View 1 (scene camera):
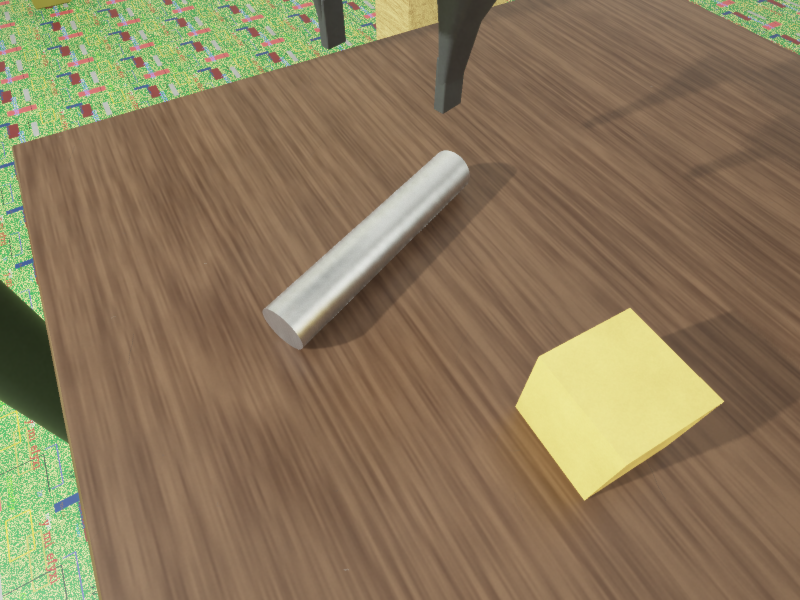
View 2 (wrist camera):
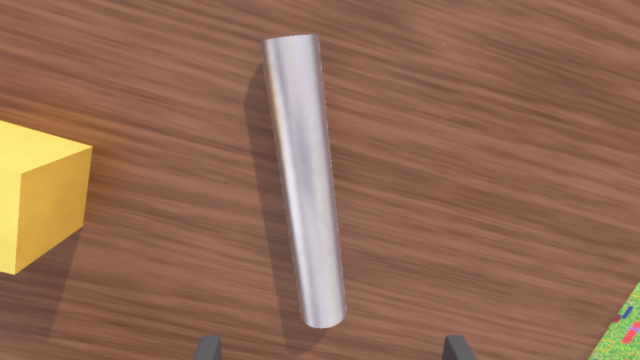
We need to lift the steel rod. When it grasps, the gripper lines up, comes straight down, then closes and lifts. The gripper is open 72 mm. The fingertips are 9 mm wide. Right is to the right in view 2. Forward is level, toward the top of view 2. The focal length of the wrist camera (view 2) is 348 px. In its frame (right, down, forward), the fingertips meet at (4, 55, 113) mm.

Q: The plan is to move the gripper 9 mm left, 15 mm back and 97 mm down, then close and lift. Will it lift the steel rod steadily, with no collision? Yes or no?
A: No

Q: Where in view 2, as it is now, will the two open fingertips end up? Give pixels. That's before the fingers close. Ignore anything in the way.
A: (246, 244) and (365, 246)

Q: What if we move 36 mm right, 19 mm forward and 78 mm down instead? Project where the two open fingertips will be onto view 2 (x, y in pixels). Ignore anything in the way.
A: (324, 203) and (460, 205)

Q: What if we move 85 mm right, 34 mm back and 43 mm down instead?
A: (428, 333) and (574, 333)
